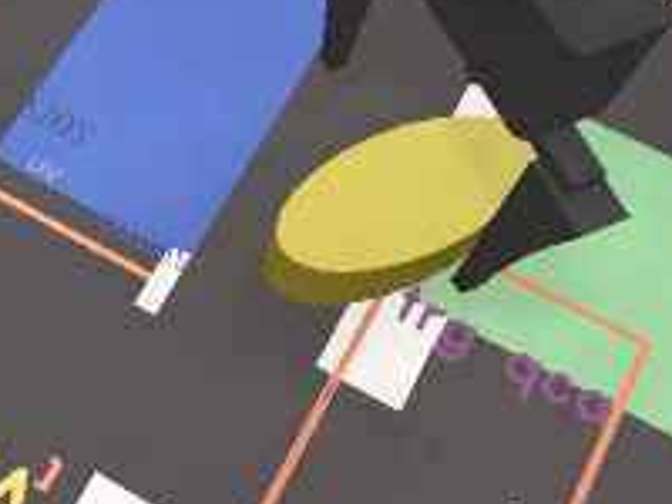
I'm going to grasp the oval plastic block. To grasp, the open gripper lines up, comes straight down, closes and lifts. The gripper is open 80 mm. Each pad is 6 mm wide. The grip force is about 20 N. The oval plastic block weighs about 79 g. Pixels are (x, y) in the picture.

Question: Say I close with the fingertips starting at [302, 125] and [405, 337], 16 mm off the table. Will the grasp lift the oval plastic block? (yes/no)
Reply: yes
